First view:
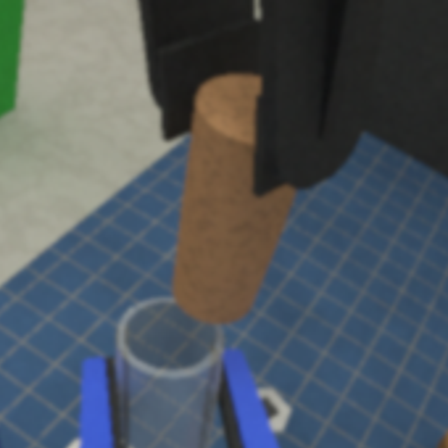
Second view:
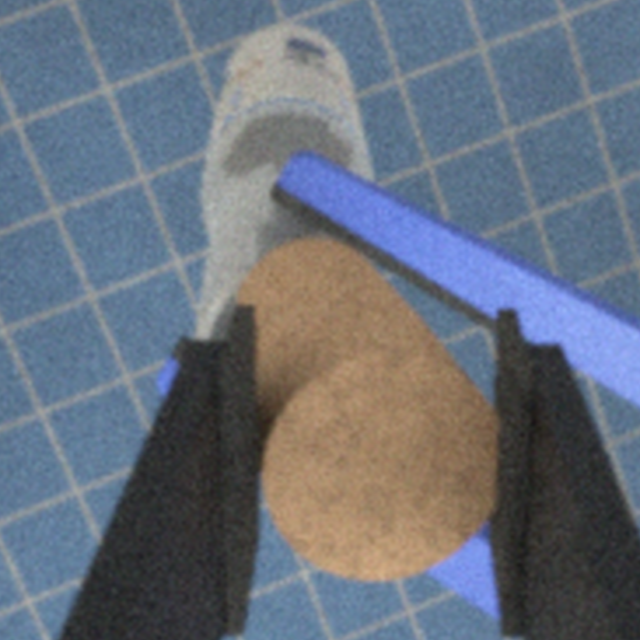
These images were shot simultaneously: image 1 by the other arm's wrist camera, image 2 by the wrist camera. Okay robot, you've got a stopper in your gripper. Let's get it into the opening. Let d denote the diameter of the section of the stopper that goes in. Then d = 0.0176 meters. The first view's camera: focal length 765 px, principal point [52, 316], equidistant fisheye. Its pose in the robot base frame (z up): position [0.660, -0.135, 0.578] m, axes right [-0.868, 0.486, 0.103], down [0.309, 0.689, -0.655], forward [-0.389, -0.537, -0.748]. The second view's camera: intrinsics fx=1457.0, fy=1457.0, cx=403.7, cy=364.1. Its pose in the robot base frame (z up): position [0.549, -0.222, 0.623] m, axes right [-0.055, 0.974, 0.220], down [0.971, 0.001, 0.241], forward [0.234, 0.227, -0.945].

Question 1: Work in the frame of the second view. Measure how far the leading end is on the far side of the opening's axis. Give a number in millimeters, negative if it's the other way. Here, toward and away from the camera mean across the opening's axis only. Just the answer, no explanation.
-8
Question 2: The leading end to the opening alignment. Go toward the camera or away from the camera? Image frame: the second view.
Away
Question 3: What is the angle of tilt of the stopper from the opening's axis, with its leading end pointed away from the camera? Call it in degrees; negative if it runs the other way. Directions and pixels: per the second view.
2
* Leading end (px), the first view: [213, 292]
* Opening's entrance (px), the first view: [170, 334]
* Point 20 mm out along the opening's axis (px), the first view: [174, 254]
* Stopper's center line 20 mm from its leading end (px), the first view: [233, 212]
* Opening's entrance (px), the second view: [288, 355]
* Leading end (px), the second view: [311, 312]
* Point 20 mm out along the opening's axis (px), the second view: [288, 428]
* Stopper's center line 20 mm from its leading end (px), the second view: [342, 377]
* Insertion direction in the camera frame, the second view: [-0.07, -0.36, 0.93]
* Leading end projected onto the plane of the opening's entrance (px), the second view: [310, 286]
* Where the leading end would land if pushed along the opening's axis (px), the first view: [209, 323]
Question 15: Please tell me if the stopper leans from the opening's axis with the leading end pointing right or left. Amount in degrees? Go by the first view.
6° left
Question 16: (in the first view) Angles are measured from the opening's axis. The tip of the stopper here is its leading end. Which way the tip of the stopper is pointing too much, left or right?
It points too much to the left.
